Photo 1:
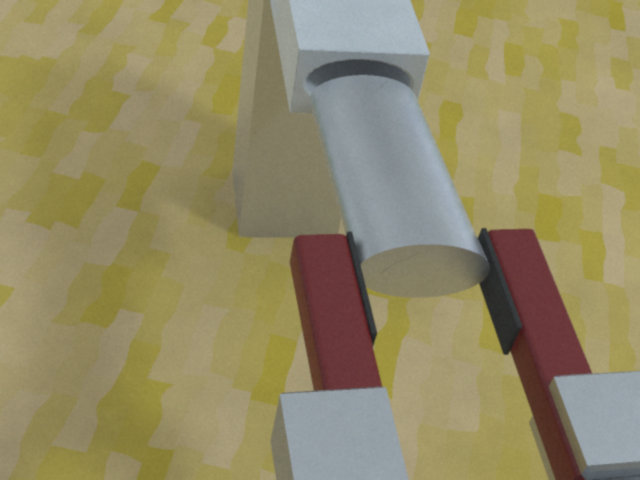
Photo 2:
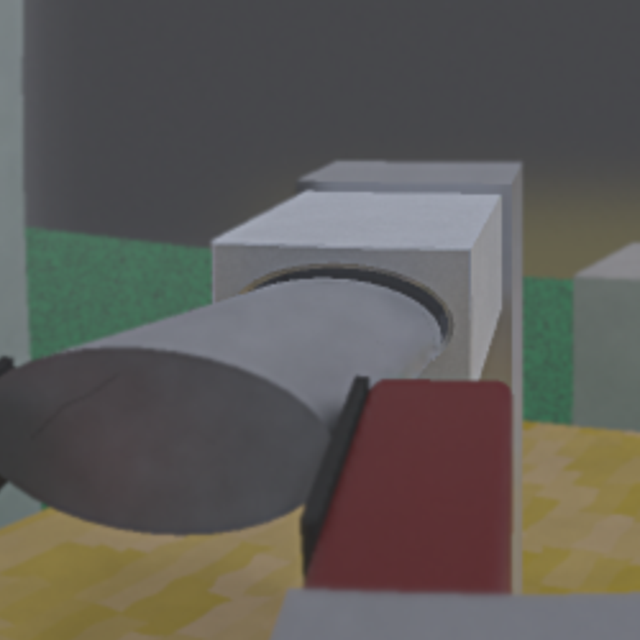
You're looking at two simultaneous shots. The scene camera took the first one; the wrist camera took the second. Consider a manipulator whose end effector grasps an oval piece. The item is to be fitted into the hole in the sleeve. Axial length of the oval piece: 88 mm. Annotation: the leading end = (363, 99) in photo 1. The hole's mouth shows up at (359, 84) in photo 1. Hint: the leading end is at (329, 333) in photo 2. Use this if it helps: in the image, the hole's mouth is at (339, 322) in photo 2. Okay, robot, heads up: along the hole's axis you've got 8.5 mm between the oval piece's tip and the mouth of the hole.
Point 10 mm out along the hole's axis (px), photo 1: (363, 102)
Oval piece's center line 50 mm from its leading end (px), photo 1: (394, 187)
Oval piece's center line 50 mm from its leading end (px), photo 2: (249, 381)
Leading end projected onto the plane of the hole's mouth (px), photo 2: (339, 322)
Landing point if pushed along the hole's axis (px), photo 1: (359, 84)

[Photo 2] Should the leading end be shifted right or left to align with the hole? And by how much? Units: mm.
0.0 mm

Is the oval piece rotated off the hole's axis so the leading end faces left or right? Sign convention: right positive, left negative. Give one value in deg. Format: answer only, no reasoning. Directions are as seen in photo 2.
0

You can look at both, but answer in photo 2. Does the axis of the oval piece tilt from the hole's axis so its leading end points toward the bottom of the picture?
Yes

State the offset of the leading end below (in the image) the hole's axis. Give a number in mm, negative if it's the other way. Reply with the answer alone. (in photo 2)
0.0

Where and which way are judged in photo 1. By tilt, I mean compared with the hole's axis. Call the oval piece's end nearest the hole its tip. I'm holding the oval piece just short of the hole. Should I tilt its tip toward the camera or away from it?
Toward the camera.

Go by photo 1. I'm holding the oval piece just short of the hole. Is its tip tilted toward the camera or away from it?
Away from the camera.
